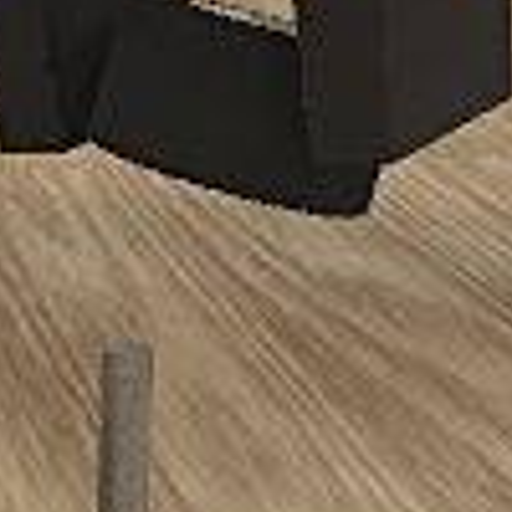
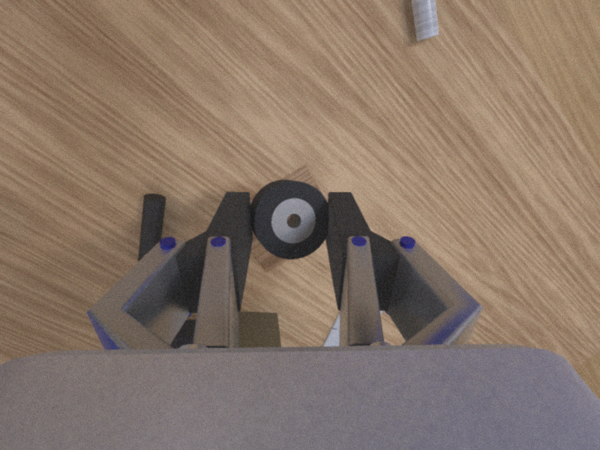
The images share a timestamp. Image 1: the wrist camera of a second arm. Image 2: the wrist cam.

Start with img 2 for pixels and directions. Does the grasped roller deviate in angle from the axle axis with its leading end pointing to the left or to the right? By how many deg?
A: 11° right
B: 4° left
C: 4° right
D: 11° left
D
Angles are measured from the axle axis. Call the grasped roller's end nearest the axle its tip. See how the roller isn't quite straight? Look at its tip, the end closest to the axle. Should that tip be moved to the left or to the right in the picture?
Right
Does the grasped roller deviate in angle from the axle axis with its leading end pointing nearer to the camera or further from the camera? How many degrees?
11° further
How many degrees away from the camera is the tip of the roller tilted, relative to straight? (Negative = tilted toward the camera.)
11°
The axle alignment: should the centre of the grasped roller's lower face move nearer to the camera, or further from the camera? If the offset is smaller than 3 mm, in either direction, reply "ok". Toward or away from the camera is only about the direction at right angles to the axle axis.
Further
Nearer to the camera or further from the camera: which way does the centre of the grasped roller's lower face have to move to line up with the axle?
Further
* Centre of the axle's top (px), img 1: [127, 348]
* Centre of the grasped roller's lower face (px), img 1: [224, 178]
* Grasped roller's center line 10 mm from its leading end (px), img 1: [252, 87]
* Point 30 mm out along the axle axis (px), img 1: [136, 56]
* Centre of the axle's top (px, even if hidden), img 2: [293, 247]
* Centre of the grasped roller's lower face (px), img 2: [284, 215]
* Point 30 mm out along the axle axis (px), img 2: [301, 279]
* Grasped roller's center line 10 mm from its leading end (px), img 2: [289, 218]
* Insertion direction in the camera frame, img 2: [-0.14, -0.39, 0.91]
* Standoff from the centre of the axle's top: 13 mm
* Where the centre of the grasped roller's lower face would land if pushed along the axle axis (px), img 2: [281, 204]
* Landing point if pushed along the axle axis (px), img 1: [220, 297]
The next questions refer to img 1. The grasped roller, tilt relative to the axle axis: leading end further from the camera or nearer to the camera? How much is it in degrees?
5° nearer
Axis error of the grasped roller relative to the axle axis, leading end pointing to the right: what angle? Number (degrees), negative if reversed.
-15
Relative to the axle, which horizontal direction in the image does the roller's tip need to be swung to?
Right
